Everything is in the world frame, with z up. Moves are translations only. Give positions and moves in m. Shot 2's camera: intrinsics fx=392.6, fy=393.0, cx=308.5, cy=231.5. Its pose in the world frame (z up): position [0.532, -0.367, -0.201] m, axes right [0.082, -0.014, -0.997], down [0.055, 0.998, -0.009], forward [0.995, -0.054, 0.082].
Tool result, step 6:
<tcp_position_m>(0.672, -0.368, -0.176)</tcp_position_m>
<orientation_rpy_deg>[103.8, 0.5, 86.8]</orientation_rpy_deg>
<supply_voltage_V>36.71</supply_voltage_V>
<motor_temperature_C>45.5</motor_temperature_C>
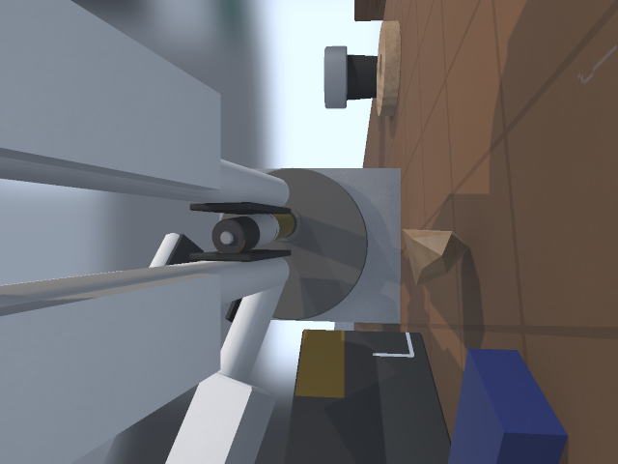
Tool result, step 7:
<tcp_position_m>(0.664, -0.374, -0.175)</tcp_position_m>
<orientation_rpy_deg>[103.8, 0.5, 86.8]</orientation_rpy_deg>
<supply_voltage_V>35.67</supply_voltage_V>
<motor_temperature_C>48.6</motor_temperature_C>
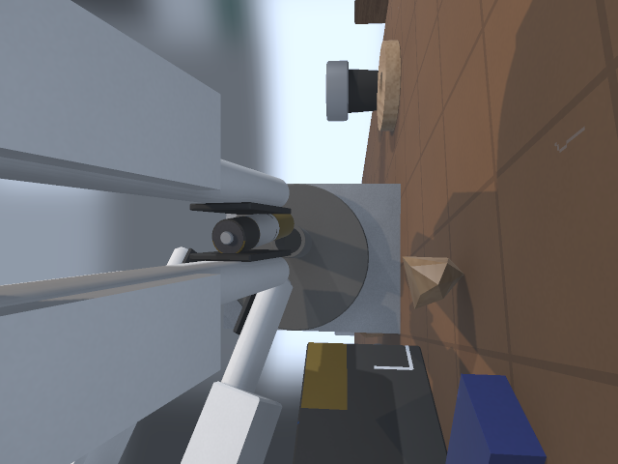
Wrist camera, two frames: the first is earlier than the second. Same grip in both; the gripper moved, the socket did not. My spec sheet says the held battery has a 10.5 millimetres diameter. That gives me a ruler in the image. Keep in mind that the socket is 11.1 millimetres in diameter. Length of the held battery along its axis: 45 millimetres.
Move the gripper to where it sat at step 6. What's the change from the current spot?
(0.008, 0.006, -0.001)

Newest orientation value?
[103.8, 0.5, 86.8]

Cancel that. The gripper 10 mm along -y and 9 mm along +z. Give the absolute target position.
(0.664, -0.384, -0.166)
